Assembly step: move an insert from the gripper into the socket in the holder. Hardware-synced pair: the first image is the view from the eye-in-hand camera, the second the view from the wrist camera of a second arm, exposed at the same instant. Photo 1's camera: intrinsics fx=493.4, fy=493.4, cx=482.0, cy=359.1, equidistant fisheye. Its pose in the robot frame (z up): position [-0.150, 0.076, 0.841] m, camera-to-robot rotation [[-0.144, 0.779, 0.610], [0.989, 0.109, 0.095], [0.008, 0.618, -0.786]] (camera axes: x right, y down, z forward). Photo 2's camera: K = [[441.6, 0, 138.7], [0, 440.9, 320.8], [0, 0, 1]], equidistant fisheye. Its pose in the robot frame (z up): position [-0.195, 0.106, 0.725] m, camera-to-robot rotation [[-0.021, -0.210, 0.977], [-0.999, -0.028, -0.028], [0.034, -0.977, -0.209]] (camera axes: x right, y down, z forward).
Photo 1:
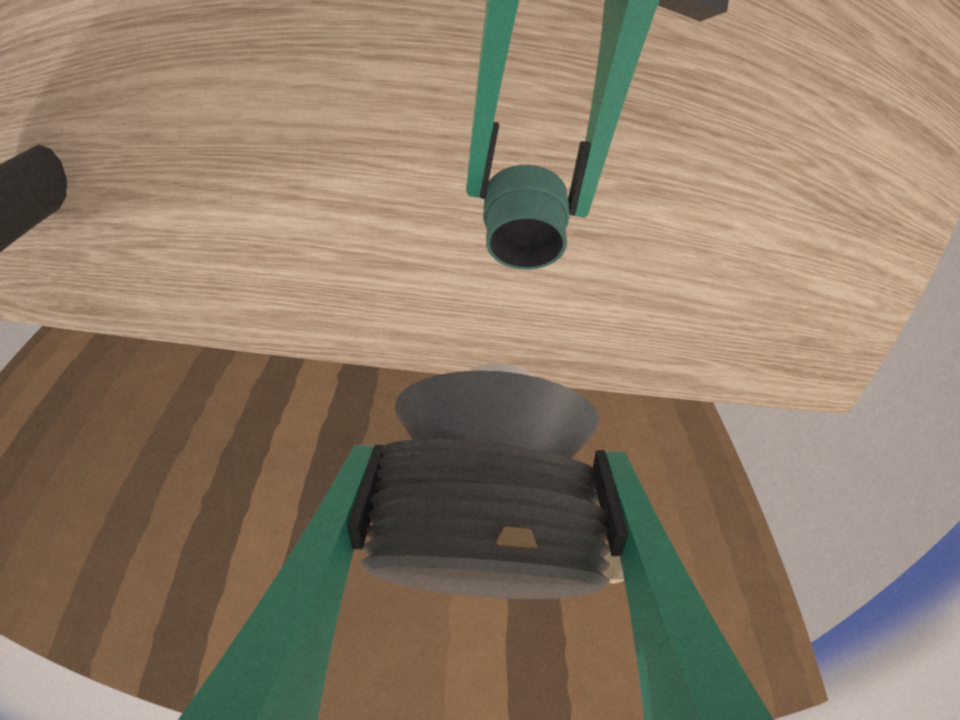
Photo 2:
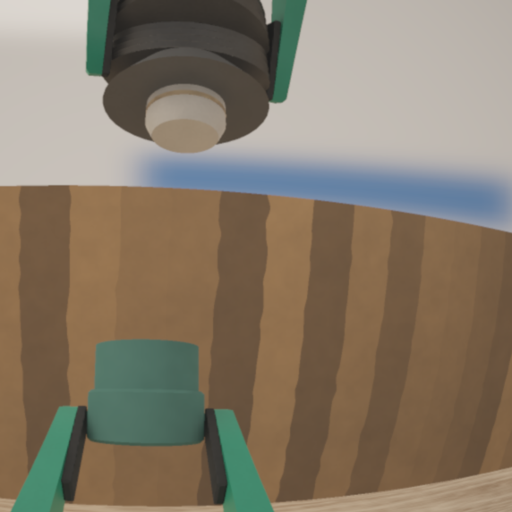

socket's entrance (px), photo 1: (526, 244)
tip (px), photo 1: (499, 383)
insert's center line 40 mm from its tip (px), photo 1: (486, 549)
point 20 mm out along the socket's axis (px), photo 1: (526, 293)
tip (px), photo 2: (185, 137)
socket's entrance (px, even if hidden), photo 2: (147, 347)
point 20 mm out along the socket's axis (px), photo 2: (148, 272)
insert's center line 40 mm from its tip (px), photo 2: (187, 35)
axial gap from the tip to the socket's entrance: 56.2 mm
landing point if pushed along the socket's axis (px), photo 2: (187, 341)
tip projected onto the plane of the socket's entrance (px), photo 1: (505, 216)

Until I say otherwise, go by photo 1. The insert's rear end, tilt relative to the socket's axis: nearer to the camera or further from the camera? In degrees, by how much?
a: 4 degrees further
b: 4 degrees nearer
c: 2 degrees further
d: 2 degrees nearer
b

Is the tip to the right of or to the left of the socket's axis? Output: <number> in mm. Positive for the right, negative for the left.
-6.7

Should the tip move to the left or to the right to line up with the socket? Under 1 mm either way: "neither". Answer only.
right

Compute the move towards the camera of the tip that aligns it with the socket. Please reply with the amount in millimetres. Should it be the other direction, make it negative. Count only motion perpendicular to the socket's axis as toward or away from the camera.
-12.5

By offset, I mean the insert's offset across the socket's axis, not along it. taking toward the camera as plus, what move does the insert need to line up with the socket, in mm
-12.5 mm

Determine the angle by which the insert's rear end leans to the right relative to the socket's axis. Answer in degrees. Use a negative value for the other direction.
-1

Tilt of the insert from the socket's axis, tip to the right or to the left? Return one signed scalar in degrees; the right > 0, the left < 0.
+1
